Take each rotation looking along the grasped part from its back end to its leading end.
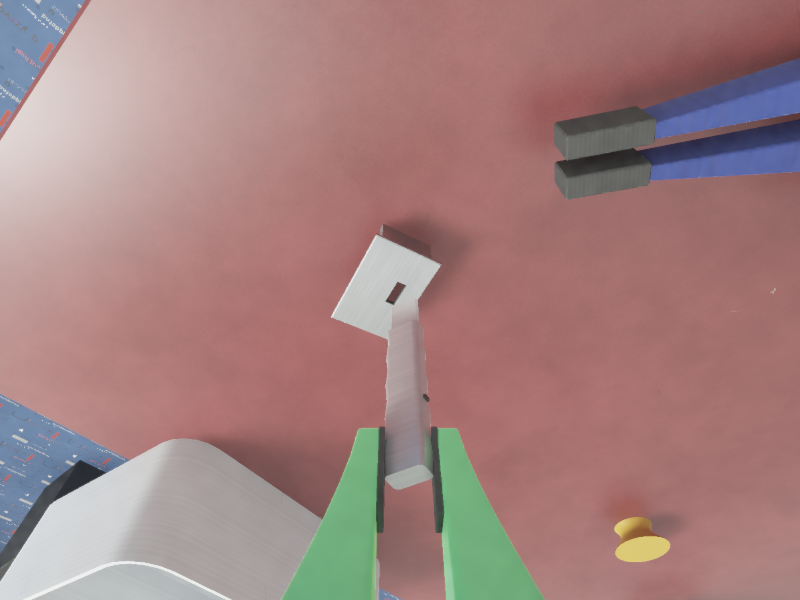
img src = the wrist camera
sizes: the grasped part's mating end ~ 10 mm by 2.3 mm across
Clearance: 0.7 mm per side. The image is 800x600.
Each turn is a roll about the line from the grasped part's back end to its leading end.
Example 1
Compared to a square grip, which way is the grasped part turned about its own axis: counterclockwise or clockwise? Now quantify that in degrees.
Counterclockwise, 31°
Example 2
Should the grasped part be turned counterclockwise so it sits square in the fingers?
No
